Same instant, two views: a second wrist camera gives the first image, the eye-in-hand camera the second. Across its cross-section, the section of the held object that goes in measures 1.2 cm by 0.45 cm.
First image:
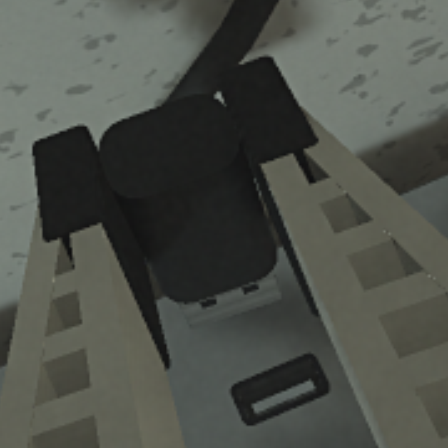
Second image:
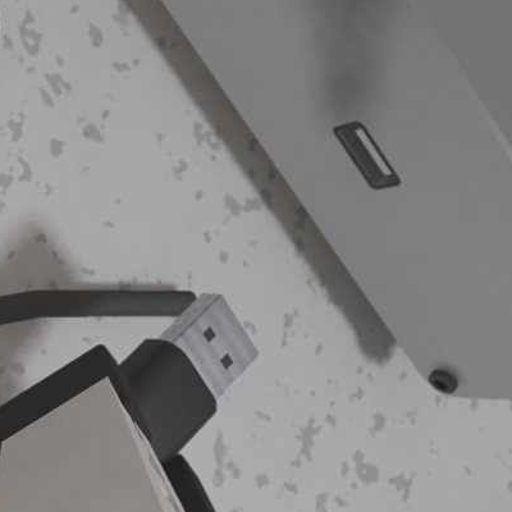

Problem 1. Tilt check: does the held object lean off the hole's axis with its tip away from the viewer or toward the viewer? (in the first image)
Toward
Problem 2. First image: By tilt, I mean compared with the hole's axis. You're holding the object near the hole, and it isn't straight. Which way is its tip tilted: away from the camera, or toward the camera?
toward
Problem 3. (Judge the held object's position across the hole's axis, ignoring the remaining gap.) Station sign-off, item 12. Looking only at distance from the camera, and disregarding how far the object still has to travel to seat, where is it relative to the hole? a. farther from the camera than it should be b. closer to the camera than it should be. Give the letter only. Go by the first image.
b
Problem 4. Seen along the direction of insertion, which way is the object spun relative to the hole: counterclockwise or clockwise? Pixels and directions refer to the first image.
It's spun clockwise.
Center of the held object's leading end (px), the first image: (231, 298)
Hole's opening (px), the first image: (279, 389)
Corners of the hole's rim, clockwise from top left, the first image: (235, 390), (310, 358), (325, 388), (248, 420)
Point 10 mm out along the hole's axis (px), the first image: (270, 369)
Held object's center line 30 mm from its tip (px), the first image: (184, 184)
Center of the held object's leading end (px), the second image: (231, 323)
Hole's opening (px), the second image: (366, 156)
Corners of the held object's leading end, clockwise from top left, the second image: (202, 292), (221, 293), (260, 354), (240, 351)
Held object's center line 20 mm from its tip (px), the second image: (147, 409)
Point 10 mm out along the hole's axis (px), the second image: (336, 191)
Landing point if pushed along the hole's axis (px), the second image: (371, 157)
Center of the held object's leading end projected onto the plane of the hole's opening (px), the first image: (278, 395)
